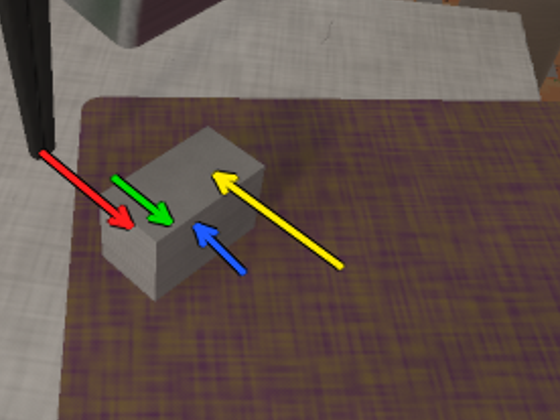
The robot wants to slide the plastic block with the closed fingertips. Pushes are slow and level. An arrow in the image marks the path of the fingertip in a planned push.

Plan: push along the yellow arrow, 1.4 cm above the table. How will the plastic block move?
It slides, and turns counterclockwise by about 35° (seen from above).
